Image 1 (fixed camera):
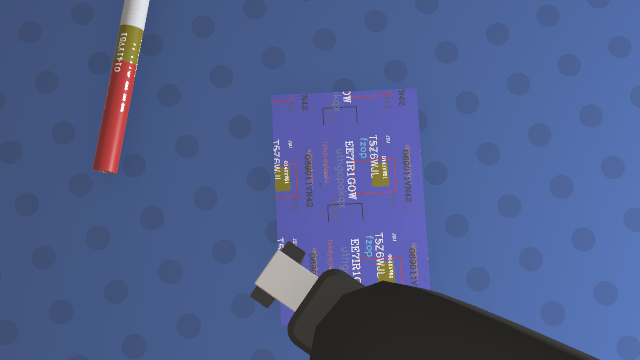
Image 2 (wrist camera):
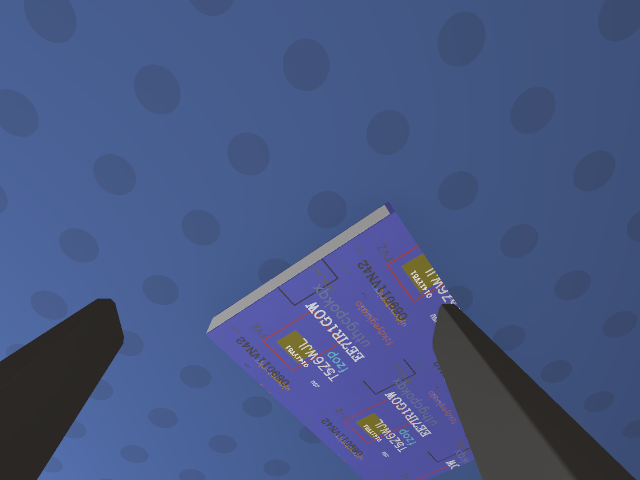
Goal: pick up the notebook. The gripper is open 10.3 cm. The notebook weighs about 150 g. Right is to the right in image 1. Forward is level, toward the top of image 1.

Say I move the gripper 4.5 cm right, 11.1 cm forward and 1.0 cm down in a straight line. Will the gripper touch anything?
No
